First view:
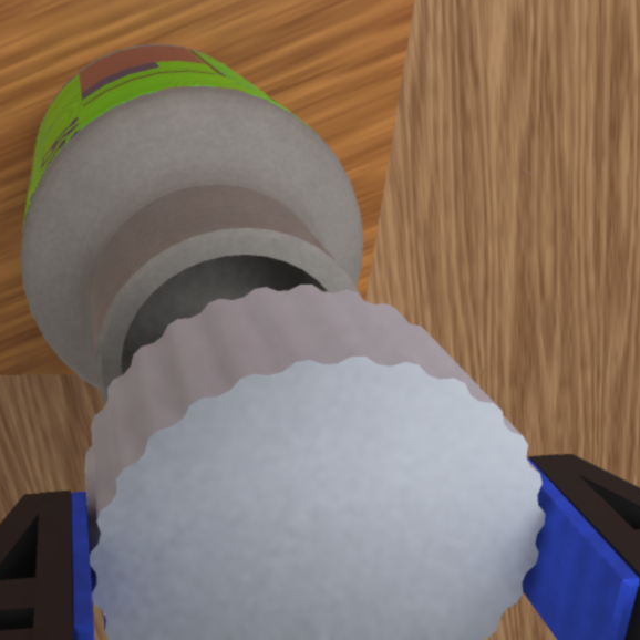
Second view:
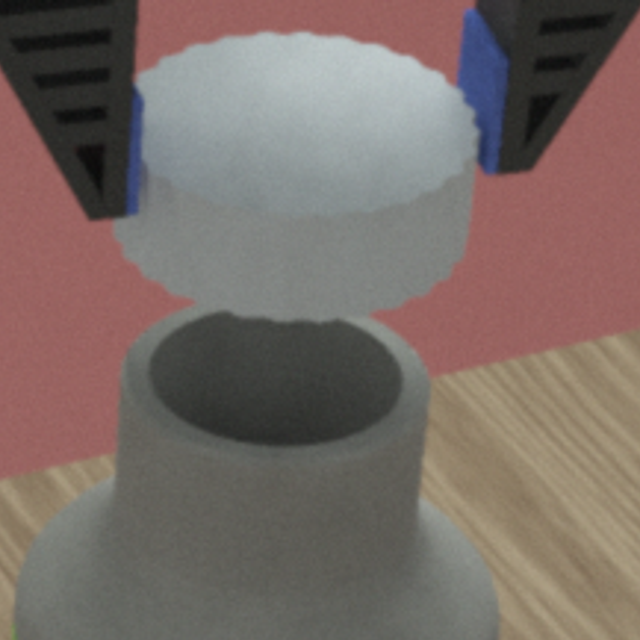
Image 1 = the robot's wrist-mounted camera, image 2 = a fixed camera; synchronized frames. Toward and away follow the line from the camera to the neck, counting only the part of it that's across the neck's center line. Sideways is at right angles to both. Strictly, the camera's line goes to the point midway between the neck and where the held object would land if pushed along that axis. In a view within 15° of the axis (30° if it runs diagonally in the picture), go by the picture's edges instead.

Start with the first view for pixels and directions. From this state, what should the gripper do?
It's lined up and straight, so slide it straight on.
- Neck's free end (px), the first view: (235, 360)
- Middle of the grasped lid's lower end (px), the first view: (278, 460)
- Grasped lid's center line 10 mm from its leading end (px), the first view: (306, 528)
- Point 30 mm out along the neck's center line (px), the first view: (303, 522)
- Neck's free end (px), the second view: (275, 375)
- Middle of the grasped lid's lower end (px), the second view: (289, 226)
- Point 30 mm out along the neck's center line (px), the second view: (293, 155)
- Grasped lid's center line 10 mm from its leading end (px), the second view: (295, 150)
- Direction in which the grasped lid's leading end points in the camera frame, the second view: [0.00, 0.75, 0.67]
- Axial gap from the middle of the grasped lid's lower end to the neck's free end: 20.6 mm
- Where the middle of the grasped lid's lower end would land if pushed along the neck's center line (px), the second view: (277, 375)
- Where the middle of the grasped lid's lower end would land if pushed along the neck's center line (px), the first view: (236, 360)
